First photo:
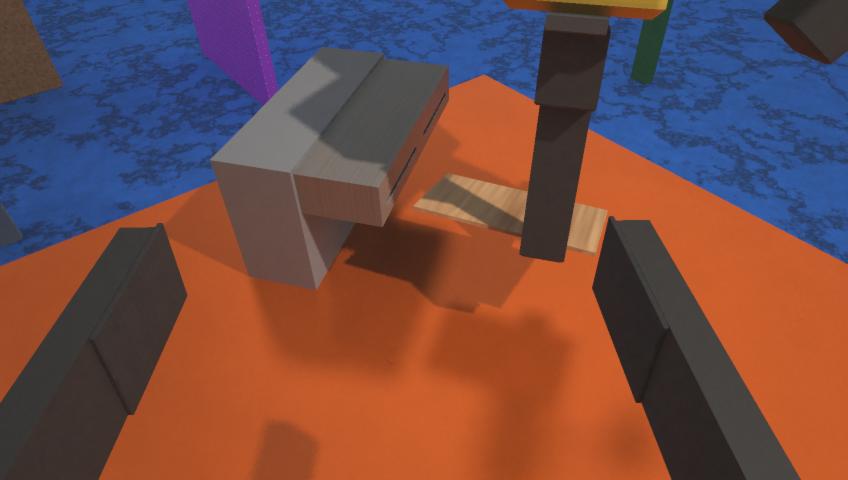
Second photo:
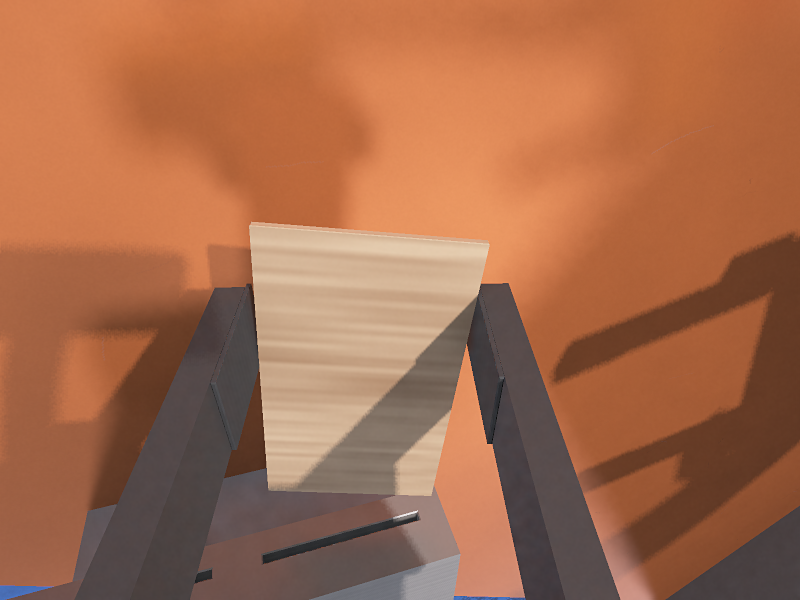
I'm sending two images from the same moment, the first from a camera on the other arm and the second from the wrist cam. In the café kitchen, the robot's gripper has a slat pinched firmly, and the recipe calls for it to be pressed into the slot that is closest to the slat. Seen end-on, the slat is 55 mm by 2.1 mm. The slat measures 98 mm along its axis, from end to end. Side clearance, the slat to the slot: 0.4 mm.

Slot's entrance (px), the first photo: (402, 173)
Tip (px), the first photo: (430, 190)
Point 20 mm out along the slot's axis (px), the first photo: (435, 178)
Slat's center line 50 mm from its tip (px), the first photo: (514, 210)
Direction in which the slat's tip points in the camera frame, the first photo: [-0.93, -0.25, 0.28]
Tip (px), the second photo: (351, 490)
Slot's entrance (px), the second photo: (343, 536)
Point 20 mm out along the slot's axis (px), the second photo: (339, 505)
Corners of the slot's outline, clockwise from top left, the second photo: (262, 554), (417, 511), (419, 519), (262, 563)
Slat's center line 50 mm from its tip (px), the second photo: (359, 384)
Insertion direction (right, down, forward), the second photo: [0.00, 0.80, 0.60]
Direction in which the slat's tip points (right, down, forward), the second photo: [-0.10, 0.82, 0.56]
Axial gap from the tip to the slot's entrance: 18.7 mm
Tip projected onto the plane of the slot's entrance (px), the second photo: (353, 520)
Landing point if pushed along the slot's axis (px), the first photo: (400, 185)

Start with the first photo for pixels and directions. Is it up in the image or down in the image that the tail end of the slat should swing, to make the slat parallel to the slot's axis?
Up

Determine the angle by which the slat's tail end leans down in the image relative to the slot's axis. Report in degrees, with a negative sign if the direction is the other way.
4.6

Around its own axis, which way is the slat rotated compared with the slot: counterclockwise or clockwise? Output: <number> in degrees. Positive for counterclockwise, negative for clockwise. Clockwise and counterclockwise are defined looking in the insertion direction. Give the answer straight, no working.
-14.6

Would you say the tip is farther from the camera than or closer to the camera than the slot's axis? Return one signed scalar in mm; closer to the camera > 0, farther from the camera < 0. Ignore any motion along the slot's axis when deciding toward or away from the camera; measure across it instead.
0.9

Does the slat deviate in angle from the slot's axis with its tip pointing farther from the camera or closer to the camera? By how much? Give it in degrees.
Farther, 4.4°

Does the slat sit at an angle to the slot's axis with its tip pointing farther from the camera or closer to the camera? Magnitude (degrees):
Farther, 4.4°
